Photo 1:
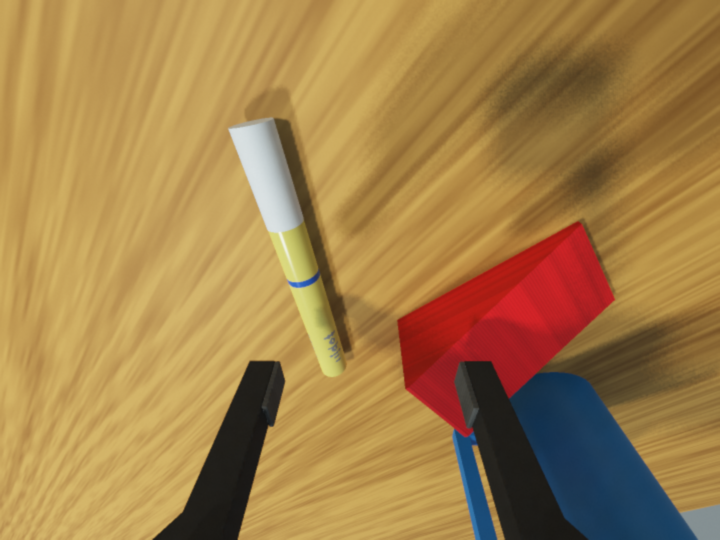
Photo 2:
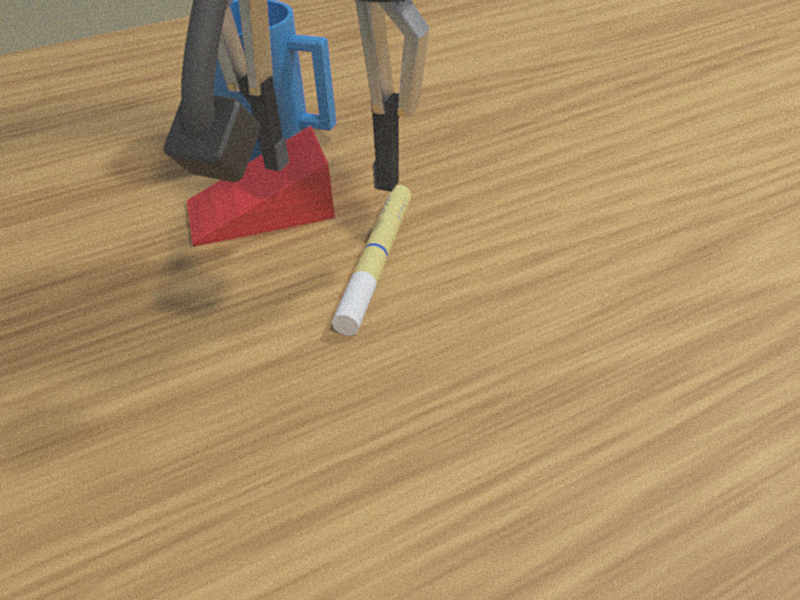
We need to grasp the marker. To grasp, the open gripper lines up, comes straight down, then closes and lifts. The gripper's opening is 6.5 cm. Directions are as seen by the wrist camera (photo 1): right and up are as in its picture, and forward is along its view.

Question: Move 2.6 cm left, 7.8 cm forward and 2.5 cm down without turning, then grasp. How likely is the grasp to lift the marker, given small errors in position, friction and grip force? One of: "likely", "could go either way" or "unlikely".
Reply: could go either way

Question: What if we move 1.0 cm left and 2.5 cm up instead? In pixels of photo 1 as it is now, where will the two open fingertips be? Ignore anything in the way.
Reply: [256, 305] and [428, 305]

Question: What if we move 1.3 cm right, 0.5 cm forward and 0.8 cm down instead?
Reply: [318, 386] and [484, 387]

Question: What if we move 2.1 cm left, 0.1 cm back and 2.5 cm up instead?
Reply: [227, 305] and [400, 304]

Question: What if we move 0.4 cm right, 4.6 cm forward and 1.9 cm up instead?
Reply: [312, 305] and [434, 304]
